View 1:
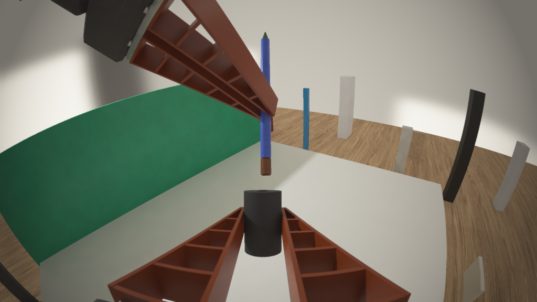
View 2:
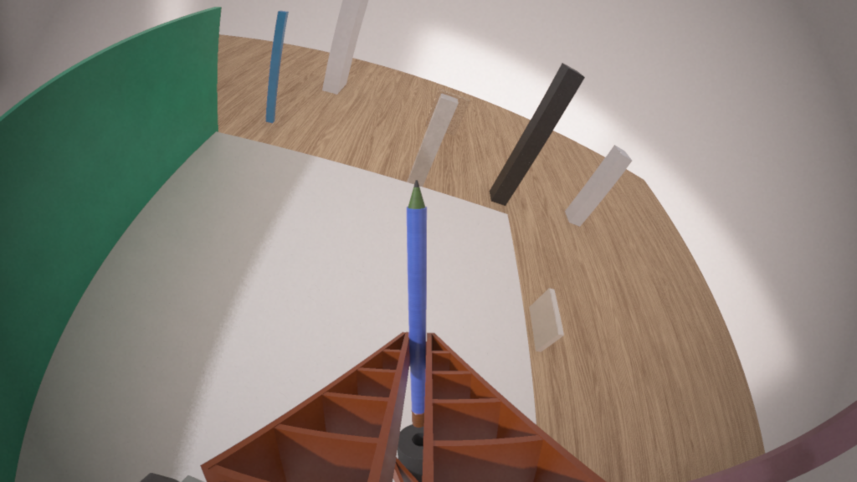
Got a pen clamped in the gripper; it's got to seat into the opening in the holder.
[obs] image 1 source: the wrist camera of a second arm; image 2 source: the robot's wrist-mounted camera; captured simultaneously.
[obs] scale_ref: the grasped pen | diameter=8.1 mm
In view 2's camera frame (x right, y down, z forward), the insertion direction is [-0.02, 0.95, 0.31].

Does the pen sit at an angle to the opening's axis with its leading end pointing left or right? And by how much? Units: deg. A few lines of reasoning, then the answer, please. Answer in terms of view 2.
Leading end at (419, 423)
50 mm back along its center line: (418, 359)
If it were straight, that would be at (419, 359)
The difference has a component of 1.3 px left
At about 2.08 px/mm, that's 1.3 / 2.08 = 0.6 mm
Its rear end leans asin(0.6 / 50) = 1° that way, so its leading end points right
Final answer: 1° right
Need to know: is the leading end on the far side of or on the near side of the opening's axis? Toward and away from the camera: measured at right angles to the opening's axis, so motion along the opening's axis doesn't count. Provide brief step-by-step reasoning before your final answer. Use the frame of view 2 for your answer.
View 2: leading end at (419, 423), opening at (420, 439)
View 1: leading end at (265, 175), opening at (263, 191)
Let g be the gap along the axis, d the offset away from view 2's camera, and s the offset to the right in view 2
s ≈ -1.0 mm
In view 2 it looks 9.8 mm out along the axis: 0.58 g + 0.81 d = 9.8
In view 1 it looks 11.6 mm out along the axis: 1.0 g + 0.05 d - 0.04 s = 11.6
Solving: g = 11.4 mm, d = 4.0 mm
Final answer: far side
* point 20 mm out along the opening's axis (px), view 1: (263, 163)
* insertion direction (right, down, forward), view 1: [0.00, 0.99, -0.14]
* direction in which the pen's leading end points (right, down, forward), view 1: [0.01, 0.99, -0.15]
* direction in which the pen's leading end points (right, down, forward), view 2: [-0.01, 0.95, 0.31]
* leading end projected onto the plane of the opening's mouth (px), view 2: (419, 434)
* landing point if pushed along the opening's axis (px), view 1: (266, 190)
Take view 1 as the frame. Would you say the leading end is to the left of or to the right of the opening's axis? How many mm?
1.7 mm right
